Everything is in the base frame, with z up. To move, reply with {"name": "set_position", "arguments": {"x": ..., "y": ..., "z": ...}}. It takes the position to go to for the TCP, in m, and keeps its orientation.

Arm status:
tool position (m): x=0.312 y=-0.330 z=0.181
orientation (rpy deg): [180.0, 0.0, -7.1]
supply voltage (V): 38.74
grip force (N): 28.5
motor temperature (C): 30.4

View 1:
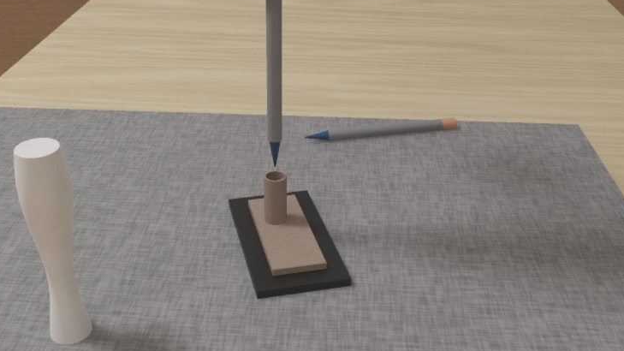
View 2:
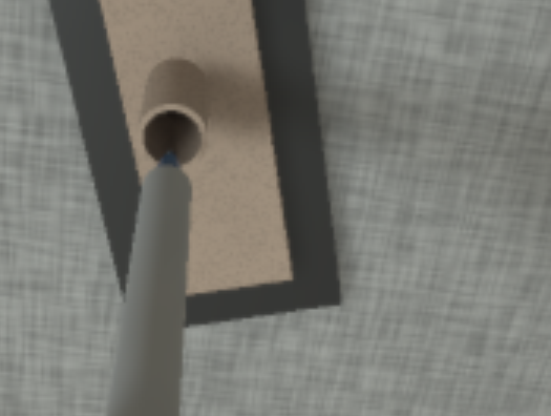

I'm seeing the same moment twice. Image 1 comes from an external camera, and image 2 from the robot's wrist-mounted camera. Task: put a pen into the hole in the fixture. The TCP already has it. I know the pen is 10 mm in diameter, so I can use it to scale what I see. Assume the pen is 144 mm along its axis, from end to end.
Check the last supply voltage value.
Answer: 38.74 V

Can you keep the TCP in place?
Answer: {"name": "set_position", "arguments": {"x": 0.312, "y": -0.330, "z": 0.181}}
